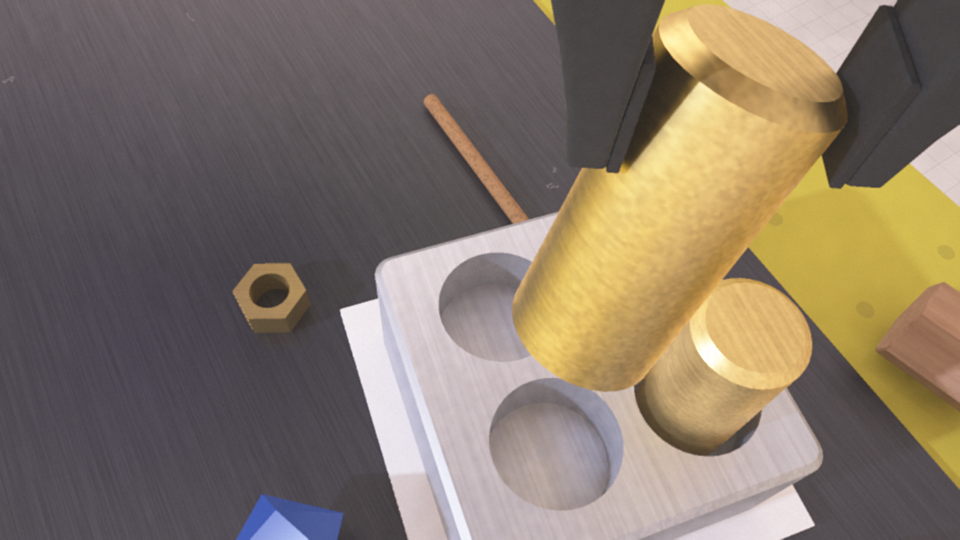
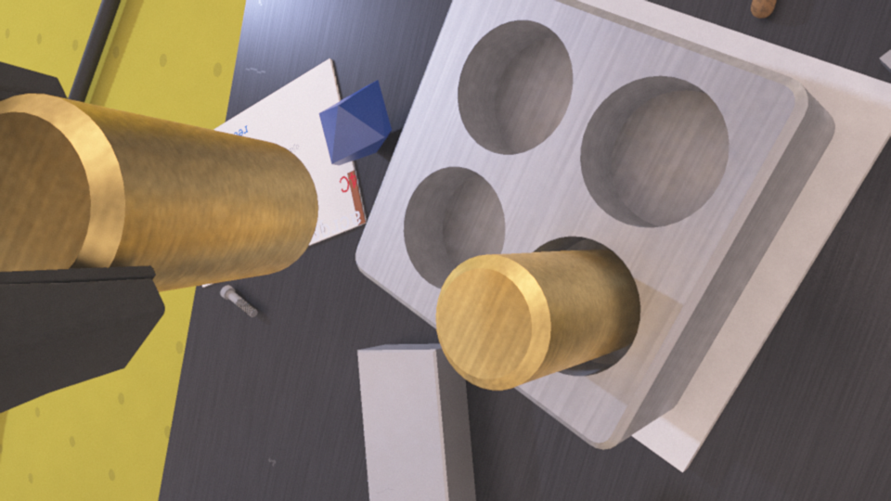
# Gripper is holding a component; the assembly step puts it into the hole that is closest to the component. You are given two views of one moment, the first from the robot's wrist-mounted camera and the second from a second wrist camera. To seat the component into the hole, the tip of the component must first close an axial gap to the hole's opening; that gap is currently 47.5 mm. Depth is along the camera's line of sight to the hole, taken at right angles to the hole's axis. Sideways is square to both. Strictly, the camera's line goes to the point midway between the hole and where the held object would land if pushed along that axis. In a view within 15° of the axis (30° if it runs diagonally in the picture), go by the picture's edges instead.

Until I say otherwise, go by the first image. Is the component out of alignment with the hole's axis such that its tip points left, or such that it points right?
Left
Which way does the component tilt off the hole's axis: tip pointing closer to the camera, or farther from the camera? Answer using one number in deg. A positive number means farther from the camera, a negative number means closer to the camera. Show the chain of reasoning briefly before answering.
If it were straight, the component would be seen about 27° from end-on
It's seen about 48° from end-on
Its tail end leans 48 - 27 = 21° farther from the camera, so its tip points closer to the camera
Answer: -21
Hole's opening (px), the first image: [556, 441]
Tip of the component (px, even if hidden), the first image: [576, 337]
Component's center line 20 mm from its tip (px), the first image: [643, 235]
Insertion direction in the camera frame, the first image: [-0.06, 0.50, 0.86]
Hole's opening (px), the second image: [451, 229]
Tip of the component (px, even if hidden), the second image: [263, 208]
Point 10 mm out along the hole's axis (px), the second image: [422, 228]
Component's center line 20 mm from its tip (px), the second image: [185, 206]
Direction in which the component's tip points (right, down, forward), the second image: [0.25, -0.05, 0.97]
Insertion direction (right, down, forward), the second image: [0.59, -0.02, 0.81]
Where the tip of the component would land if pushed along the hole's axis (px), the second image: [441, 214]
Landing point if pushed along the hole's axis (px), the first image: [535, 440]
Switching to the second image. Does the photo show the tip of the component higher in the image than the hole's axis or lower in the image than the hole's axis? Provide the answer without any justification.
Higher
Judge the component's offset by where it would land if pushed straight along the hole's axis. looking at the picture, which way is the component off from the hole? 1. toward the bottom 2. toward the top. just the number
2
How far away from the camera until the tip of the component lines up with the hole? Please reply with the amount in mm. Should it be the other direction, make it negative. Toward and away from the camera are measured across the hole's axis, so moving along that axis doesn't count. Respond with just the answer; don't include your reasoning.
-2.8
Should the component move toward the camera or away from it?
toward
